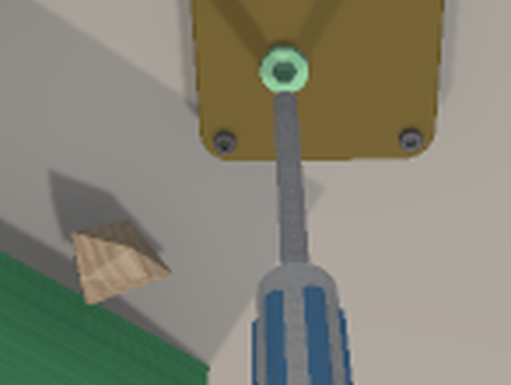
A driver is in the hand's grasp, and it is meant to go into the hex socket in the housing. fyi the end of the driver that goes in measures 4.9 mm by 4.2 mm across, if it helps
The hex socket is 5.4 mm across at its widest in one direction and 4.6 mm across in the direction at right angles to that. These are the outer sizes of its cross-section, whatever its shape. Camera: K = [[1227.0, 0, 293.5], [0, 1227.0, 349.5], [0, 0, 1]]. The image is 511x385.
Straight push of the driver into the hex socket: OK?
Not yet. Shift the driver 3.0 mm nearer to the camera. Then slide it straight in.
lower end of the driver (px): (285, 99)
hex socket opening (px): (284, 72)
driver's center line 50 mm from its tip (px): (293, 231)
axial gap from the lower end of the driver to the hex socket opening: 6.6 mm
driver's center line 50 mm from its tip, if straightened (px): (284, 232)
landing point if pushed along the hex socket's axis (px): (285, 85)
